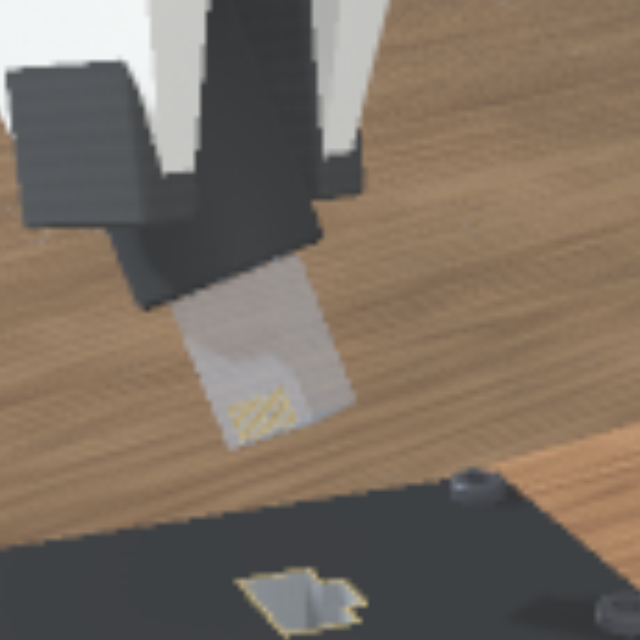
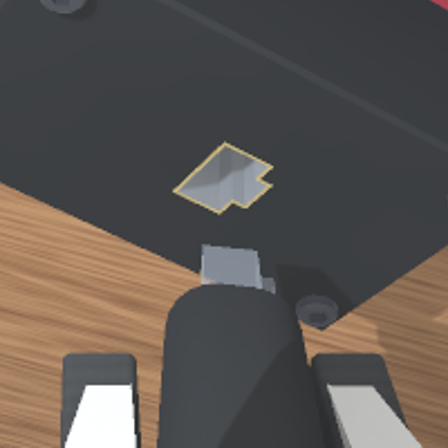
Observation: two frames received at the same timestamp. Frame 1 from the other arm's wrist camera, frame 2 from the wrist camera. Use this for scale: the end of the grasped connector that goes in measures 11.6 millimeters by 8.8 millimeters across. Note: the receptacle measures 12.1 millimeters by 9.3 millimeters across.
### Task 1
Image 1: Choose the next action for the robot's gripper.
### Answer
Swing the grasped connector's tail end 22° right and 18° towards the camera, pivoting on its tip. Twist it 30° clockwise, as seen from its tail end. Shift the grasped connector 1 mm towards the camera. Then slide it straight in.
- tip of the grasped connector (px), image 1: [293, 427]
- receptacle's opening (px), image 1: [297, 601]
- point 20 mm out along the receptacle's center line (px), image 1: [297, 410]
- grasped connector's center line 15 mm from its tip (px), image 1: [232, 276]
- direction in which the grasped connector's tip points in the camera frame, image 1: [0.36, 0.91, 0.21]
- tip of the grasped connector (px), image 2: [226, 291]
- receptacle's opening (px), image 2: [222, 179]
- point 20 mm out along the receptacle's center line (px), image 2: [221, 311]
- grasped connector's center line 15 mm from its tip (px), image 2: [230, 363]
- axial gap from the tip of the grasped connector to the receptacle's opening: 18 mm
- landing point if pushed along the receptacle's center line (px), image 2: [226, 174]
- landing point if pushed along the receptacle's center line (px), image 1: [292, 596]

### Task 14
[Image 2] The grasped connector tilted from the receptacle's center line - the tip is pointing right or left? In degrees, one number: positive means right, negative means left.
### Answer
-2
